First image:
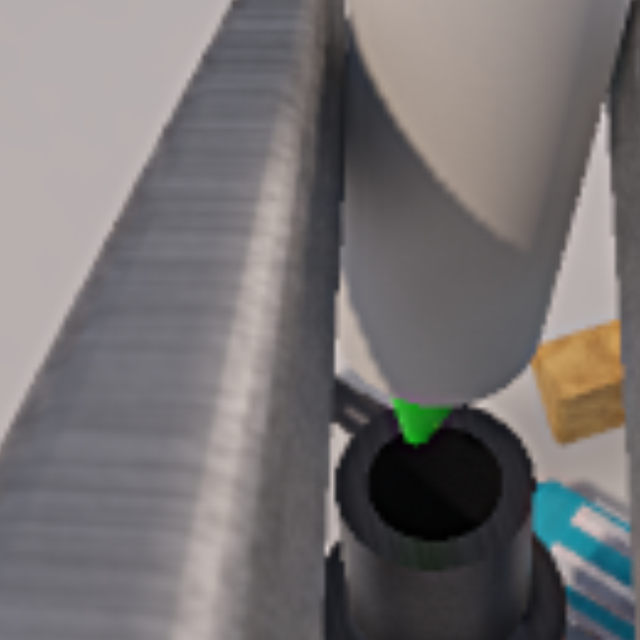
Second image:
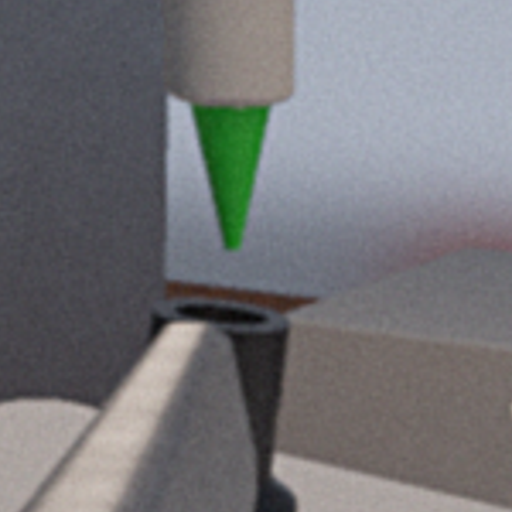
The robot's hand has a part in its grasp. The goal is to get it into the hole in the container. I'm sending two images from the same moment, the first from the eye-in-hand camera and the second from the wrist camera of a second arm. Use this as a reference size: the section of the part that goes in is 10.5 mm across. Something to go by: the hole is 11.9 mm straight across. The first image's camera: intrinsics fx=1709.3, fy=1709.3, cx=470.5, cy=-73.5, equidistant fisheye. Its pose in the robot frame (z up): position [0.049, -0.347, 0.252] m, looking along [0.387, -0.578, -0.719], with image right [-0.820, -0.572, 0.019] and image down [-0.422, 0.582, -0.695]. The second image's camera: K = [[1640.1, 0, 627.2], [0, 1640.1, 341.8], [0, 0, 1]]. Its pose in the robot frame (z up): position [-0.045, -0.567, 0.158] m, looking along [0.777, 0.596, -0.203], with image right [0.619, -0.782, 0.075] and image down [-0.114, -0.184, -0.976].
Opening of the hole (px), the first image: (434, 482)
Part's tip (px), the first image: (416, 433)
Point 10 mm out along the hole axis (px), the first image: (432, 422)
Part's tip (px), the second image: (232, 249)
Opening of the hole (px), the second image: (222, 314)
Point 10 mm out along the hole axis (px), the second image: (231, 238)
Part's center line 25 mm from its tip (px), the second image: (230, 52)
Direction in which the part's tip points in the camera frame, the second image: [-0.06, 0.96, 0.28]
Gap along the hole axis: 8 mm
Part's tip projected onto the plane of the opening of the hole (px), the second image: (224, 312)
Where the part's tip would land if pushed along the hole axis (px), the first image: (419, 482)
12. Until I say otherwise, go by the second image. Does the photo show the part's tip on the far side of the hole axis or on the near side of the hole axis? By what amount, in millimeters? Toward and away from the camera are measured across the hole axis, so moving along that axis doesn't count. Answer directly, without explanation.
Far side, 1 mm
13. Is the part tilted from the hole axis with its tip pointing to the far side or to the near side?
Far side
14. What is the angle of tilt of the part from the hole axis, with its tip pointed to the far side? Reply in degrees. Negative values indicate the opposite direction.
+4
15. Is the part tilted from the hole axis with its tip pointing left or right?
Right
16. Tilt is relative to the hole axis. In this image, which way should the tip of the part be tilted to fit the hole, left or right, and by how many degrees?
Left, 7 degrees
